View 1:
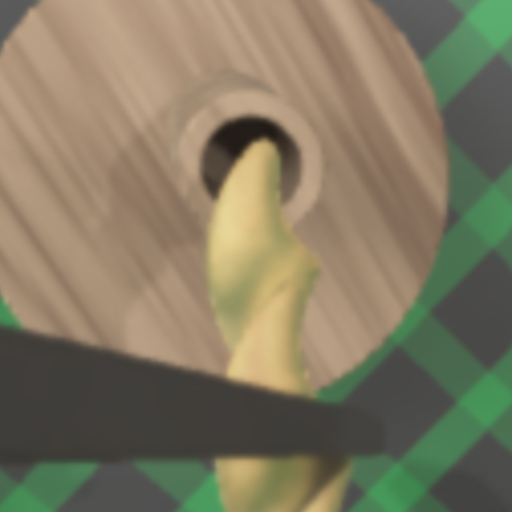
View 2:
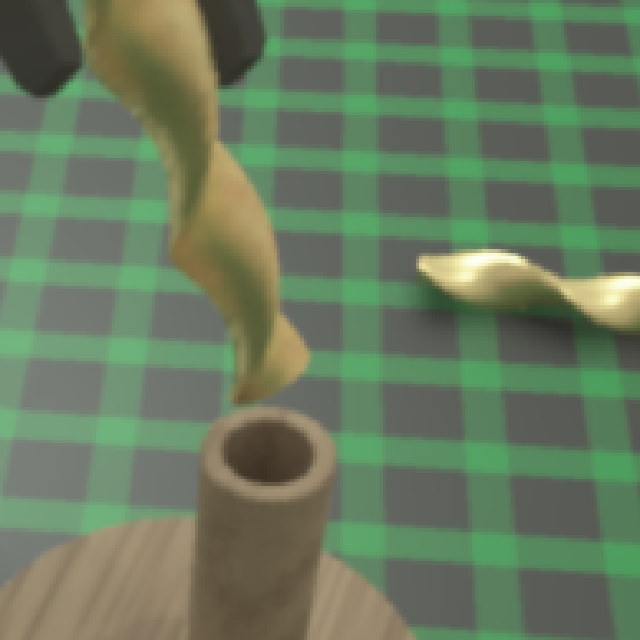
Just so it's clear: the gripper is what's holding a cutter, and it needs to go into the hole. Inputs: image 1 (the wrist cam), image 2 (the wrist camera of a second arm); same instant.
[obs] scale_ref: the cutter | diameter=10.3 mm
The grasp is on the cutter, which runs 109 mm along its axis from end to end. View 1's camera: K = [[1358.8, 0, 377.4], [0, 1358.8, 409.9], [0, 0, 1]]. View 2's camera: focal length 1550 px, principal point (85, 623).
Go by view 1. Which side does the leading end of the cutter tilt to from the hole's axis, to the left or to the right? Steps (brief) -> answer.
Leading end at (254, 187)
30 mm back along its center line: (275, 368)
If it were straight, that would be at (289, 239)
The difference has a component of 14.0 px to the left
At about 12.64 px/mm, that's 14.0 / 12.64 = 1.1 mm
Its rear end leans asin(1.1 / 30) = 2° that way, so its leading end points to the right
Final answer: right

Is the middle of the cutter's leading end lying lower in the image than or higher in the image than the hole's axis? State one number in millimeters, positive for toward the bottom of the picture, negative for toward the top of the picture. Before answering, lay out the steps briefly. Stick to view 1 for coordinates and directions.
Leading end at (254, 187), hole at (252, 167)
Gap along the axis ≈ 11.2 mm
Pushed straight in, it lands at (245, 172)
Its miss has a component of 4.9 px toward the bottom of the picture
Scale that way ≈ 9.55 px/mm
Offset = 4.9 / 9.55 = 0.5 mm
Final answer: 0.5

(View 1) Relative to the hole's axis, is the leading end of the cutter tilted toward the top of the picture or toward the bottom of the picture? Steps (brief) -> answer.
Leading end at (254, 187)
30 mm back along its center line: (275, 368)
If it were straight, that would be at (289, 239)
The difference has a component of 134.5 px toward the bottom of the picture
At about 12.41 px/mm, that's 134.5 / 12.41 = 10.8 mm
Its rear end leans asin(10.8 / 30) = 21° that way, so its leading end points toward the top of the picture
Final answer: up
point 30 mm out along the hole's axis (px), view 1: (283, 210)
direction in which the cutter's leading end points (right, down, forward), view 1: [-0.13, -0.62, 0.78]
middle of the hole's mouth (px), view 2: (268, 451)
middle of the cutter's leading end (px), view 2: (269, 377)
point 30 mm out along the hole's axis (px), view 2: (294, 239)
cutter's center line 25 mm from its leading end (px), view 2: (215, 231)
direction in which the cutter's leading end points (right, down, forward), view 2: [0.31, 0.43, 0.85]
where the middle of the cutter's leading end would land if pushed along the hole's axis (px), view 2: (261, 449)
